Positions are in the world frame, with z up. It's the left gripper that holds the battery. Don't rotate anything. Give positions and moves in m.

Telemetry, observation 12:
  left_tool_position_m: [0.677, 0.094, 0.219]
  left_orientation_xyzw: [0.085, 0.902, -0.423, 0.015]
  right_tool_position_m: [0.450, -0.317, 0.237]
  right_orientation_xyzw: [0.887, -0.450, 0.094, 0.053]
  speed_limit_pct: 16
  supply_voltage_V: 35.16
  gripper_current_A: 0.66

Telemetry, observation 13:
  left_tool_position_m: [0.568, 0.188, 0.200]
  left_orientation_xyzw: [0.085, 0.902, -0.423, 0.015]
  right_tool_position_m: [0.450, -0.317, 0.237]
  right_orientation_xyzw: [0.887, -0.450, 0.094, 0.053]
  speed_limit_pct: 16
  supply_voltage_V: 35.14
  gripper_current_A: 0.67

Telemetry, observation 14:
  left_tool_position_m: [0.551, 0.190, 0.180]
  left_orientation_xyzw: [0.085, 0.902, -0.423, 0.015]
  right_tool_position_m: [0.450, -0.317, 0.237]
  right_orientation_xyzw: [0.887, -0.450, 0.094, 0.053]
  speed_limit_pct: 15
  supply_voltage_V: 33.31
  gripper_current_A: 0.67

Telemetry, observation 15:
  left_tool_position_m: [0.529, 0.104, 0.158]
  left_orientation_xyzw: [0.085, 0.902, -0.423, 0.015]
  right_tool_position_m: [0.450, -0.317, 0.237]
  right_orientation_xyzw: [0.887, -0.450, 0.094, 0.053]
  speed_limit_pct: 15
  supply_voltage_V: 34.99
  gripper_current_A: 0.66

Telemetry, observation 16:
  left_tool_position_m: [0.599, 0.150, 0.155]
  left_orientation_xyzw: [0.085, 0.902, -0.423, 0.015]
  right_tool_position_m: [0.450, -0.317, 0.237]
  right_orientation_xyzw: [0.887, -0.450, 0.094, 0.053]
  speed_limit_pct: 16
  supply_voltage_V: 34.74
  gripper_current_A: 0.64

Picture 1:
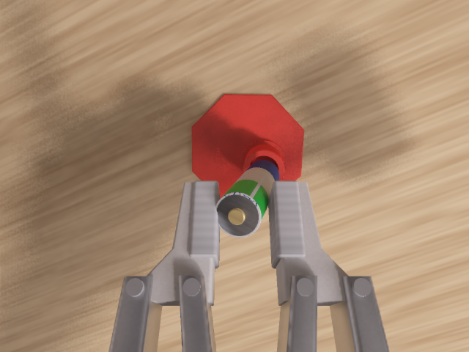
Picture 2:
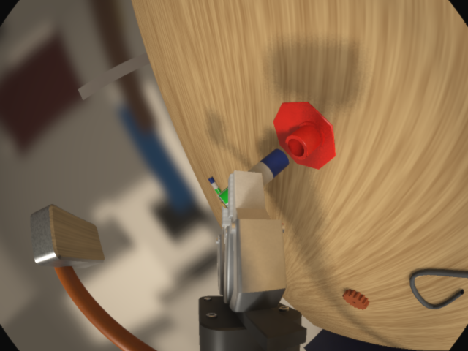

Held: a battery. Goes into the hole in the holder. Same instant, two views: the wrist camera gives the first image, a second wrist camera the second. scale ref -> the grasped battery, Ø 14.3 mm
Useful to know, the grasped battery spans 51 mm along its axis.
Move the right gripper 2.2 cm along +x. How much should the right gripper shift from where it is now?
[0.022, 0.000, 0.000]
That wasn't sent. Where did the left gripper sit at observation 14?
[0.551, 0.190, 0.180]
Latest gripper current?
0.64 A
